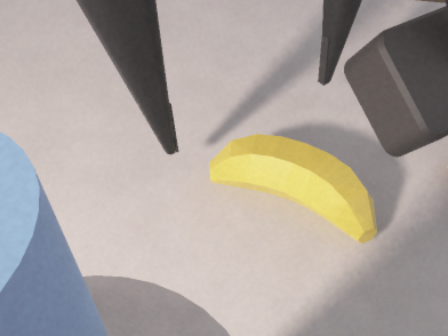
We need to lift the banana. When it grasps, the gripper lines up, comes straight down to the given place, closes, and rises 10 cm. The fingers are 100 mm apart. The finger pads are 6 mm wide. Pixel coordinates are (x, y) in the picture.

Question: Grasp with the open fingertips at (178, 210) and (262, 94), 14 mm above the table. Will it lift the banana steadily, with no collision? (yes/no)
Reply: no
